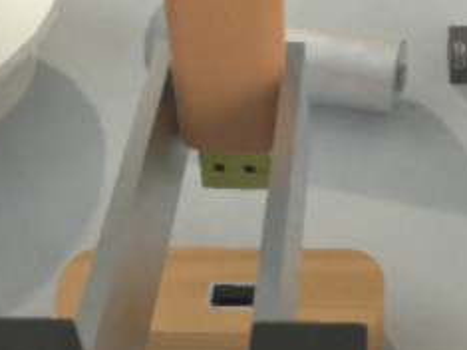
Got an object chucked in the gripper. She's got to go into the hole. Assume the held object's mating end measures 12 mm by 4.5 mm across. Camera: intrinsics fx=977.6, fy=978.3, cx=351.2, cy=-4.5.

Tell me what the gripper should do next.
Swing the object's tail end 2.1 degrees away from the camera, pivoting on its lower end. Move the object 2 mm left and 2 mm away from the camera. Then slide it straight in.
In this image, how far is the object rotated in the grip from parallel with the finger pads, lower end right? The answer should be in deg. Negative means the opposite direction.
-2.2
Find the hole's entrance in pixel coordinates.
(242, 295)
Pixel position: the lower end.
(237, 180)
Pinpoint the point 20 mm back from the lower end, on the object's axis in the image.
(231, 99)
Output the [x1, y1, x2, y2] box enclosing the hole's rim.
[209, 284, 274, 306]
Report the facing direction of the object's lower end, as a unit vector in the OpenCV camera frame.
[-0.02, 0.78, 0.63]
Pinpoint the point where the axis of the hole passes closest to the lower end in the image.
(226, 172)
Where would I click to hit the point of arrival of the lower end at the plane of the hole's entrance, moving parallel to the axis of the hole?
(253, 303)
